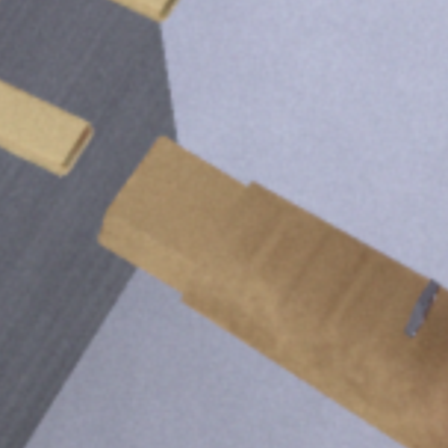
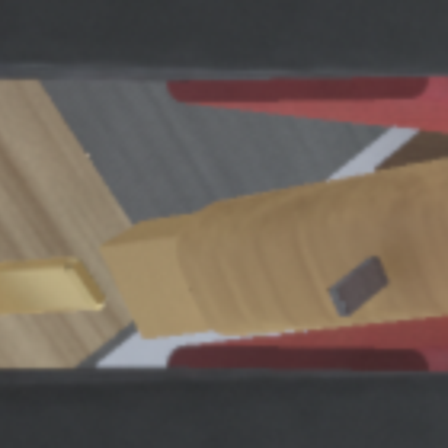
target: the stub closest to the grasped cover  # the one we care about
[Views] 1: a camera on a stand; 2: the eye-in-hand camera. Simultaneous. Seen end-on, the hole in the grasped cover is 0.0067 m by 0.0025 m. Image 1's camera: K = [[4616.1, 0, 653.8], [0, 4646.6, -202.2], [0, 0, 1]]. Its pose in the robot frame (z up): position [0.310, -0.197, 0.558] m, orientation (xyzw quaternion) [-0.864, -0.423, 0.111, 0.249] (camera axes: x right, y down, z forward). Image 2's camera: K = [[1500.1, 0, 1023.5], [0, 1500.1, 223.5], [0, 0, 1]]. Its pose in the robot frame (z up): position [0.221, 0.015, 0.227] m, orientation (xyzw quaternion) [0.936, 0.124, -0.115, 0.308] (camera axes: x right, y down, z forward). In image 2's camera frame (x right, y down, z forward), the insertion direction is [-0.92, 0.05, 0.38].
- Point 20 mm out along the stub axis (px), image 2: (224, 275)
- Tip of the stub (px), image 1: (79, 151)
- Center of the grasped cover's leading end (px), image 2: (141, 280)
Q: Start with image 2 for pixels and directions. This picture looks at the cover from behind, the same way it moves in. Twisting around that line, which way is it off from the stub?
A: Clockwise.
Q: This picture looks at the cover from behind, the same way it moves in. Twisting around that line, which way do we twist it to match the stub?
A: Counterclockwise.
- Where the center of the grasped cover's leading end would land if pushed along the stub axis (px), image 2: (101, 282)
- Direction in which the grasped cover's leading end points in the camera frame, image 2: [-0.97, 0.12, 0.22]
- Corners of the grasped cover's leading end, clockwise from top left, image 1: (161, 132), (151, 165), (95, 243), (105, 210)
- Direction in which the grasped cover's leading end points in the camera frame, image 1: [-0.86, -0.50, 0.09]
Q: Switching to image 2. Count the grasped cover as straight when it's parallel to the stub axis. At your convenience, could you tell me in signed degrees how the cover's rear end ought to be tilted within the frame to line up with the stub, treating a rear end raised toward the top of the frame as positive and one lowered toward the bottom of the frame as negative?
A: -4°
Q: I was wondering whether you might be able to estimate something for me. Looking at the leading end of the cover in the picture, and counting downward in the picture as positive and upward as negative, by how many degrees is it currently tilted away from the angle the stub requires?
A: +4°
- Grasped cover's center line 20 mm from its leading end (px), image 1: (295, 288)
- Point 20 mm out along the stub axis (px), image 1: (249, 233)
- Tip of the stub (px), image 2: (89, 283)
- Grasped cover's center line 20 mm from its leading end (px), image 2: (304, 258)
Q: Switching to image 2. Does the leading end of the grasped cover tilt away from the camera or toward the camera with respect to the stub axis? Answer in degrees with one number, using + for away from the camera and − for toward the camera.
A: -9
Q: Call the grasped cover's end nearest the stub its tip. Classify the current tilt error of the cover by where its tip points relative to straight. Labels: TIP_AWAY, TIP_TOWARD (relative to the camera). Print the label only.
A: TIP_TOWARD
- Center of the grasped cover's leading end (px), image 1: (128, 187)
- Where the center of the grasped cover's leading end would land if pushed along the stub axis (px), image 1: (77, 163)
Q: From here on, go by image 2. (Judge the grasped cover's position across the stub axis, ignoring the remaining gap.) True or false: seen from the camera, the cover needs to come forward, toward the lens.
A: True
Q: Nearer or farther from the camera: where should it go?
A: nearer
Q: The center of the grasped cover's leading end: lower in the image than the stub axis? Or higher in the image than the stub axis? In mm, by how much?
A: 0 mm
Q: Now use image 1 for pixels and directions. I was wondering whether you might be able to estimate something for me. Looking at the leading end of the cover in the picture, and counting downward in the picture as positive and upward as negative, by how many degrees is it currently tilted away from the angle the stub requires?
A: -5°
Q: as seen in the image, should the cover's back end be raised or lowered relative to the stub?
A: it should be raised.
